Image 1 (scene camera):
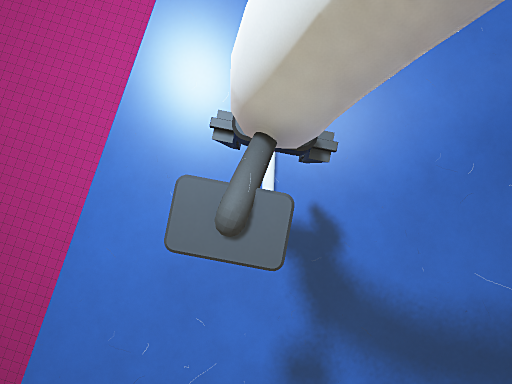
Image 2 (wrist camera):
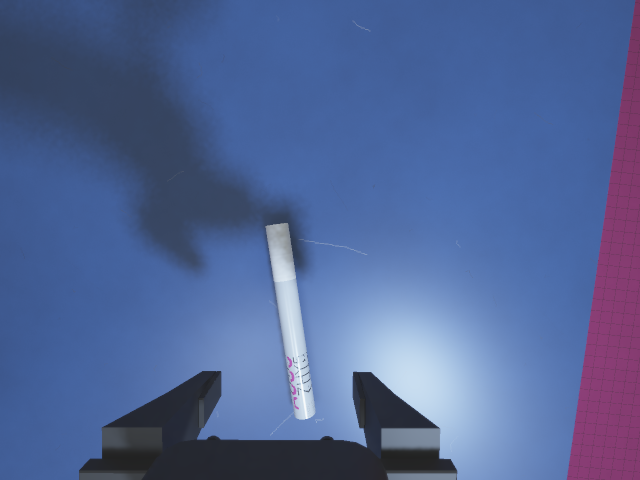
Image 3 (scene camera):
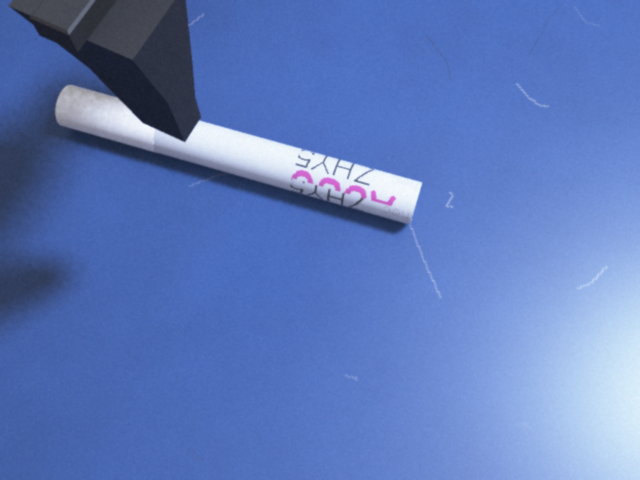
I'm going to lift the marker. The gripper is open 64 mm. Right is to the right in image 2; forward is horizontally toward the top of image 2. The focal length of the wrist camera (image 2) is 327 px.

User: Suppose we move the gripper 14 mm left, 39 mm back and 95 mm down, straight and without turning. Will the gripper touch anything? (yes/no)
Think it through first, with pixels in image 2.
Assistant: Path of the gripper's tip: (287, 383) to (280, 373)
Height above the table: 86 mm to -9 mm
After 95 mm, a finger hits the table at (237, 366).
Answer: yes
